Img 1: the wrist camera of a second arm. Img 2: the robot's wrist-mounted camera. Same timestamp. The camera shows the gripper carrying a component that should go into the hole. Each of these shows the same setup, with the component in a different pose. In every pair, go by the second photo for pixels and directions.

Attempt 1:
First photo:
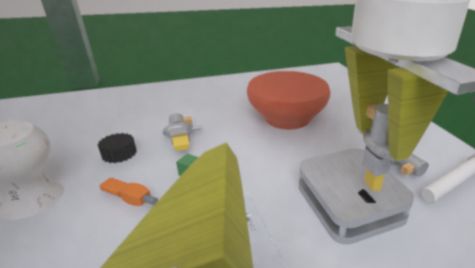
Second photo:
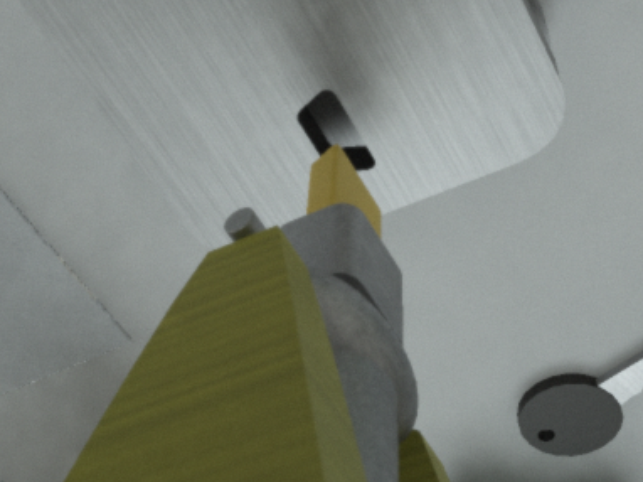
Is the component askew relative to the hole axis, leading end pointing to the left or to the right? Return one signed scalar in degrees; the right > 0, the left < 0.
0
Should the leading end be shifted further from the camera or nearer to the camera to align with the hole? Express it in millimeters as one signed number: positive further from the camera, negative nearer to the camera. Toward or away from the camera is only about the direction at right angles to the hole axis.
-0.6

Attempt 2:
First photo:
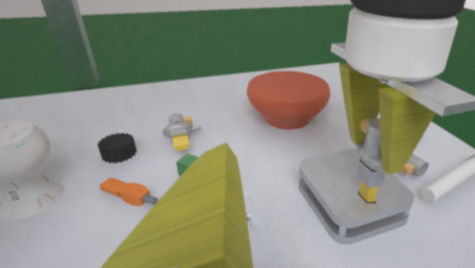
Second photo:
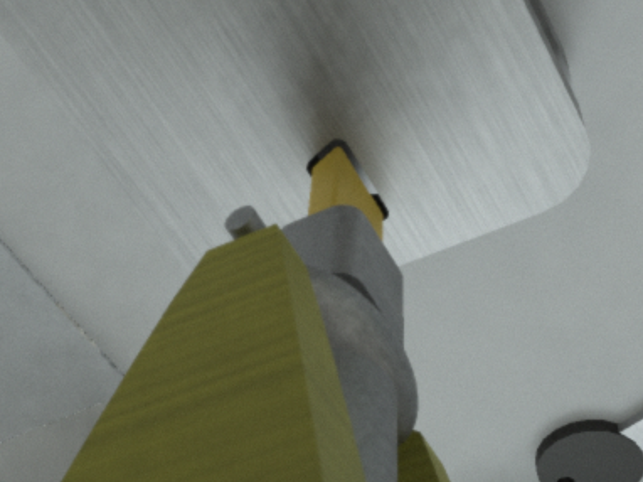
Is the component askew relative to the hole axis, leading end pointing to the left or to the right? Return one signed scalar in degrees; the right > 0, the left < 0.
0
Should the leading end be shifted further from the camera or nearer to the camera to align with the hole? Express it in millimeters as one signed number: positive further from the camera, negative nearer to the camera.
0.0
